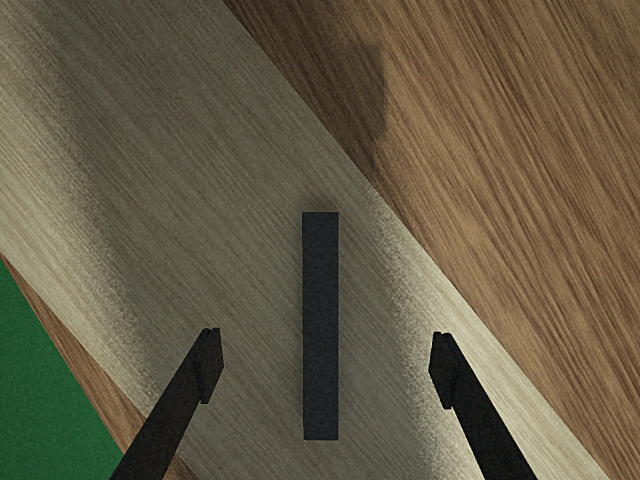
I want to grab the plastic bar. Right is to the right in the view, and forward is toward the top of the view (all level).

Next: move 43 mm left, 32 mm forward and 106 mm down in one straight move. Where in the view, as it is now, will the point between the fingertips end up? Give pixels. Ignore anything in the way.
[262, 238]

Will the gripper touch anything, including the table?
Yes

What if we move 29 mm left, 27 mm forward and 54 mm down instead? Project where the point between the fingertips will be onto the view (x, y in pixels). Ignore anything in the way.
[268, 254]

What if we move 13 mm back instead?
[325, 385]
